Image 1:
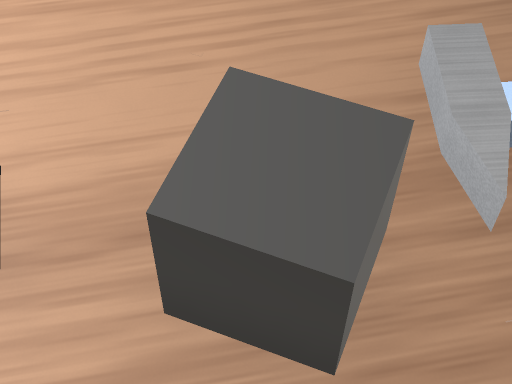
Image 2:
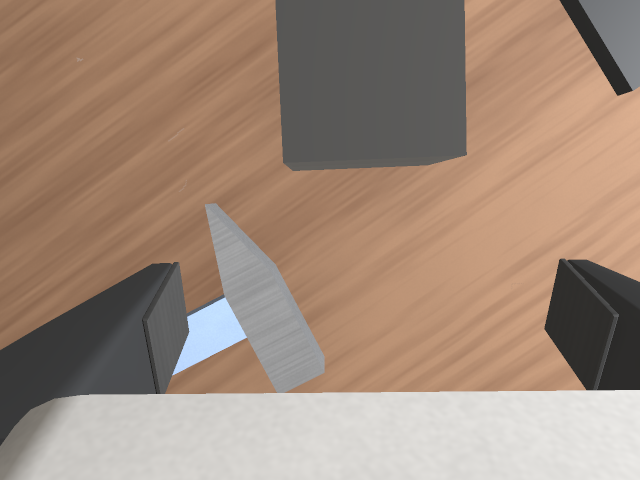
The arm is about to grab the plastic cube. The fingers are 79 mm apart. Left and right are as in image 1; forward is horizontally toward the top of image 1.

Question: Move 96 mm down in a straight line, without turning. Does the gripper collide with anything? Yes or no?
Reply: No
